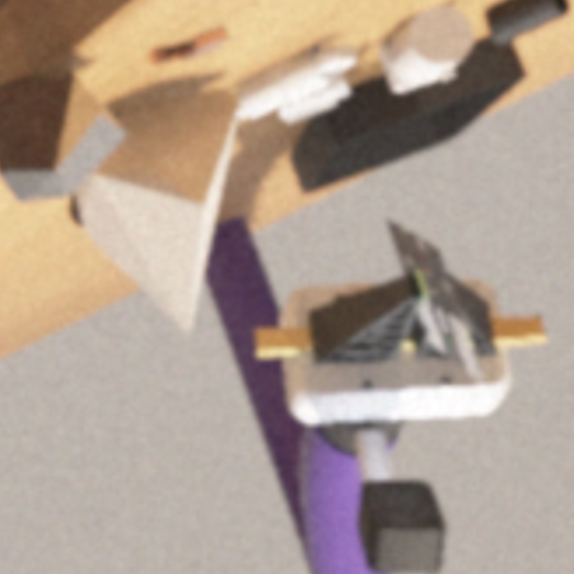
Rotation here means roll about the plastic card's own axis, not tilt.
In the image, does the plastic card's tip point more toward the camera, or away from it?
Toward

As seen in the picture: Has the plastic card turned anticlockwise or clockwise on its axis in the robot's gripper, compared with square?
Anticlockwise
